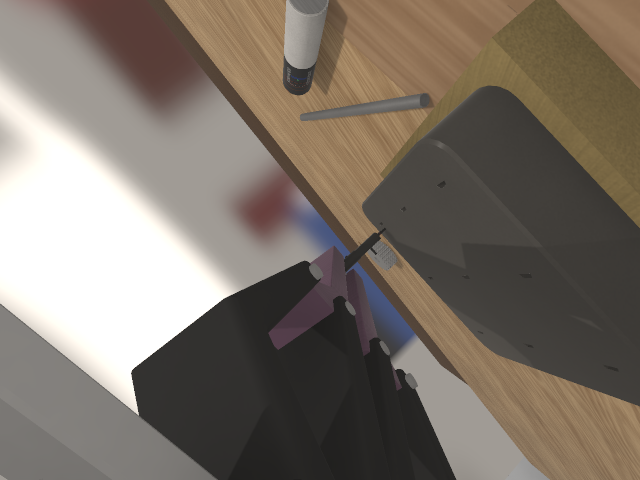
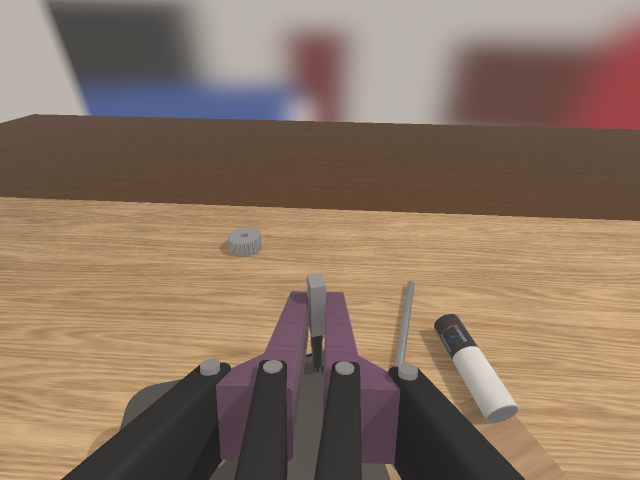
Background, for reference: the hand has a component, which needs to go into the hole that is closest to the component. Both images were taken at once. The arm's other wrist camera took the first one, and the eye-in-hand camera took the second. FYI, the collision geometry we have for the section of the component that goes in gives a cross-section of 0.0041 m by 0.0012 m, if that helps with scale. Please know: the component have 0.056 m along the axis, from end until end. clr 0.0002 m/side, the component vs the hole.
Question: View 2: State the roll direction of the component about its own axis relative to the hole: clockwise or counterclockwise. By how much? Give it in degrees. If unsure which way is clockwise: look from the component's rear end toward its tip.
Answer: Can't tell exactly from this view: probably between 9° clockwise and 22° counterclockwise. A closer look or another angle would help.

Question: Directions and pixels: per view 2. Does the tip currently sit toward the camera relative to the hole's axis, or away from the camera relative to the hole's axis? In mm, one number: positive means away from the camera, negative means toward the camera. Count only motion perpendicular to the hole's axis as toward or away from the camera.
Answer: +0.2

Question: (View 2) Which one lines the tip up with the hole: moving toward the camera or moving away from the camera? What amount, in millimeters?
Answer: 0.2 mm toward
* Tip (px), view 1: (384, 228)
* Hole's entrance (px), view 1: (381, 224)
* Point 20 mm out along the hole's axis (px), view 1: (351, 251)
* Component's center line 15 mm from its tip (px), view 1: (362, 249)
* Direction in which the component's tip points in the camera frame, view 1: [0.73, -0.66, 0.16]
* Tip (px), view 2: (316, 369)
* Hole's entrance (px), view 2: (322, 369)
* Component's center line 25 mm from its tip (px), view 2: (316, 334)
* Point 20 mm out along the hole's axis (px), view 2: (323, 342)
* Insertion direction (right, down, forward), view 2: [-0.01, 0.83, 0.56]
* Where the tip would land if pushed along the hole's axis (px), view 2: (316, 369)
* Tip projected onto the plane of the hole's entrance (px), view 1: (384, 228)
